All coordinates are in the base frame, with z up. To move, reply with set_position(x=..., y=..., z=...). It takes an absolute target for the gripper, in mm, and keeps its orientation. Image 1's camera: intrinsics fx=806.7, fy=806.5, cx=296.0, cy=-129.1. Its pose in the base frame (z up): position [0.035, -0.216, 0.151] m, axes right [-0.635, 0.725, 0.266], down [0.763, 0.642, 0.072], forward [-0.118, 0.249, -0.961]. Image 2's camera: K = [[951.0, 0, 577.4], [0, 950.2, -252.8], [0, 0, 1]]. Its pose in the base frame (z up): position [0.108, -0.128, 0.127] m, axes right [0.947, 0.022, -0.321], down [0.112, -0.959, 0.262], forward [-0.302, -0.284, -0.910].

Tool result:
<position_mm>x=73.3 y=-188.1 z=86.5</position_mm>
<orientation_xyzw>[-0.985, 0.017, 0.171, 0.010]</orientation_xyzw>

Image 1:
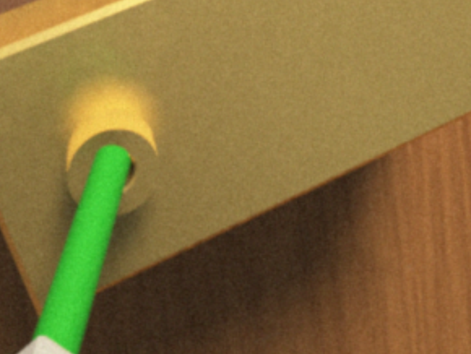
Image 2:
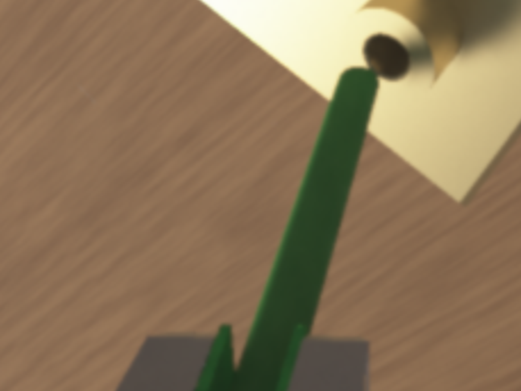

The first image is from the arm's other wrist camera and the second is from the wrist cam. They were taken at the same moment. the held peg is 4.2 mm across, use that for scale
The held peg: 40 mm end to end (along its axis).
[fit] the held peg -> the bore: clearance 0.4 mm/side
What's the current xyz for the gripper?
x=73.3 y=-188.1 z=86.5

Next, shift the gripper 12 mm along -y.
set_position(x=73.3, y=-200.1, z=86.5)

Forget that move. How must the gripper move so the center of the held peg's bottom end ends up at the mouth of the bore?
set_position(x=75.1, y=-186.2, z=84.1)
